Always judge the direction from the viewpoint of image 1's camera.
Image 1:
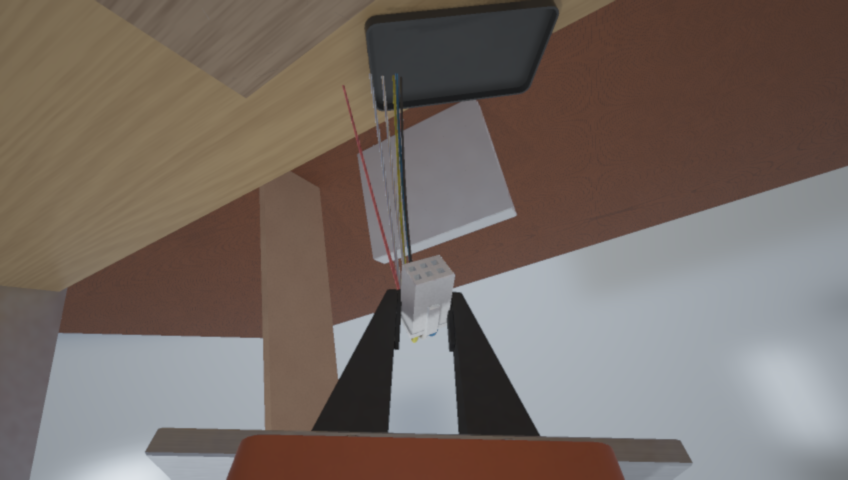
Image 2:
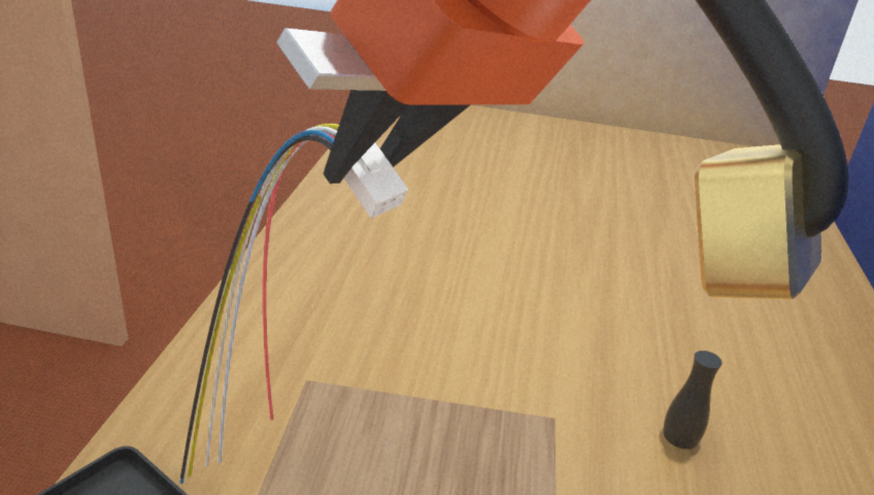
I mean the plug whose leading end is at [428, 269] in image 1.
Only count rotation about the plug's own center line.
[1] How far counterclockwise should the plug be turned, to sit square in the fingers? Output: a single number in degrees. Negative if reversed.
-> -26
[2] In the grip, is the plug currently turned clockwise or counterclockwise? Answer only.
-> Counterclockwise
